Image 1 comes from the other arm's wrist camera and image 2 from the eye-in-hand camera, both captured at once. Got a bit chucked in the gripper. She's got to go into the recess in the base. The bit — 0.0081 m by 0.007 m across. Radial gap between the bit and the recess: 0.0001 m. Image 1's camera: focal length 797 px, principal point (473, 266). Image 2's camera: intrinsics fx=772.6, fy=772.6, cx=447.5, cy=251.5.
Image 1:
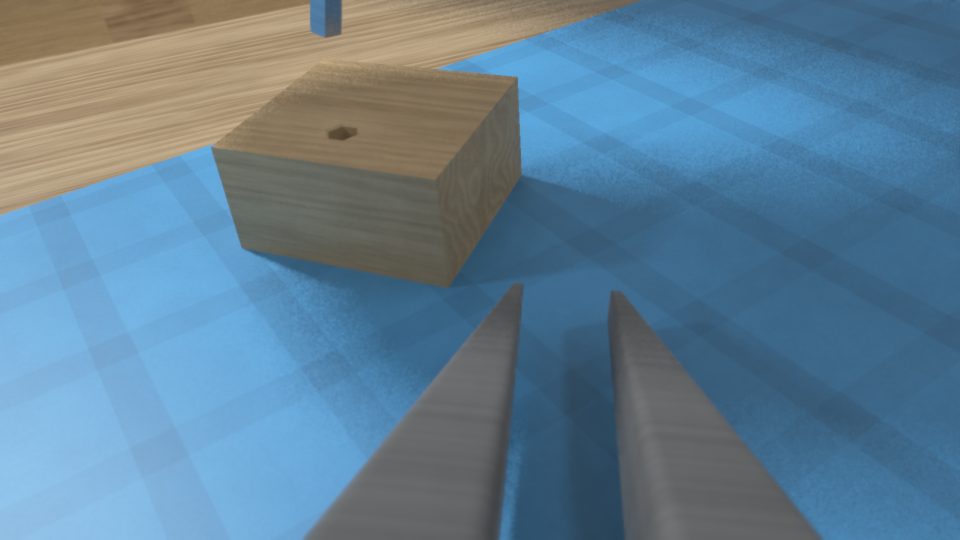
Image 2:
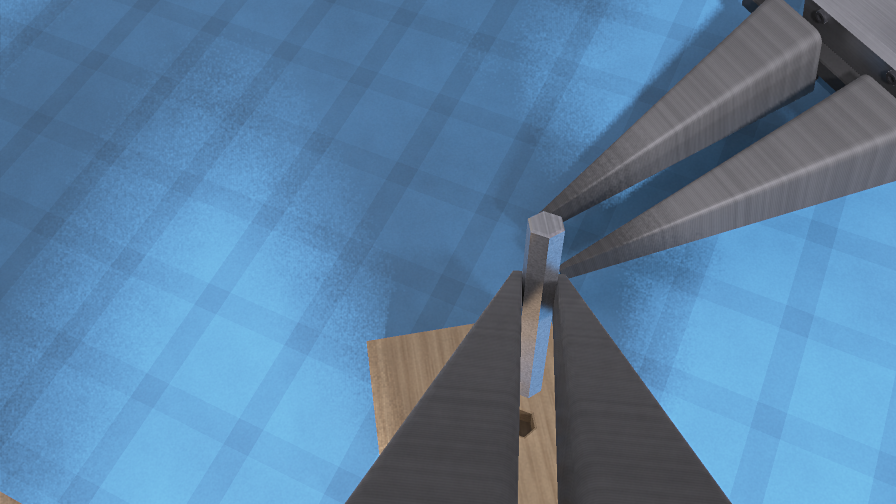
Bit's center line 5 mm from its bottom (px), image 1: (326, 10)
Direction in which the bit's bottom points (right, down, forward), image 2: [0.00, 0.70, 0.71]
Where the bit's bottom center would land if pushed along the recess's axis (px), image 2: (522, 417)
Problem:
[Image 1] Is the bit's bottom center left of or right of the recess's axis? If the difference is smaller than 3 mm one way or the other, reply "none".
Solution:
none
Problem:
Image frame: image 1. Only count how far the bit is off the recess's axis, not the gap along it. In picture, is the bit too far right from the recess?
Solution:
Yes
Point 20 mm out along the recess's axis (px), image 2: (523, 399)
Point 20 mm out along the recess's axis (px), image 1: (328, 56)
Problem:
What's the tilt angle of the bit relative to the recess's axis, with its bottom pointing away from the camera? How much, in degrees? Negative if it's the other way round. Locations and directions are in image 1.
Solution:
12
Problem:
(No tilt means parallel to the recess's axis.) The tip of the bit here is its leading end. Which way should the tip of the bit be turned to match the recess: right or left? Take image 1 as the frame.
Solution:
Right
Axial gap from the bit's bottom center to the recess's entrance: 27 mm
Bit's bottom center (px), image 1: (326, 30)
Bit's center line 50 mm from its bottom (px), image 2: (543, 247)
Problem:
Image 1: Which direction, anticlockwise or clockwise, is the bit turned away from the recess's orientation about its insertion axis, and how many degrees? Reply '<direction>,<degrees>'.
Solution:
clockwise,5
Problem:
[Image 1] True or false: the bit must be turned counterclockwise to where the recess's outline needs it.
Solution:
True
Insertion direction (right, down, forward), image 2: [0.05, 0.49, 0.87]
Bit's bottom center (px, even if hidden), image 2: (526, 386)
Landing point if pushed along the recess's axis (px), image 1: (345, 133)
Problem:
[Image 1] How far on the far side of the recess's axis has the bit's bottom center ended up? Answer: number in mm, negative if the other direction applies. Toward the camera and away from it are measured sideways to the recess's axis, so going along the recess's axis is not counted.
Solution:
-1
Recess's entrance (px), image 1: (342, 131)
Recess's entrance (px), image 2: (521, 422)
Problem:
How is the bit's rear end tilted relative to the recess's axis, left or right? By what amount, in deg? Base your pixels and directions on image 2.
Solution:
0°
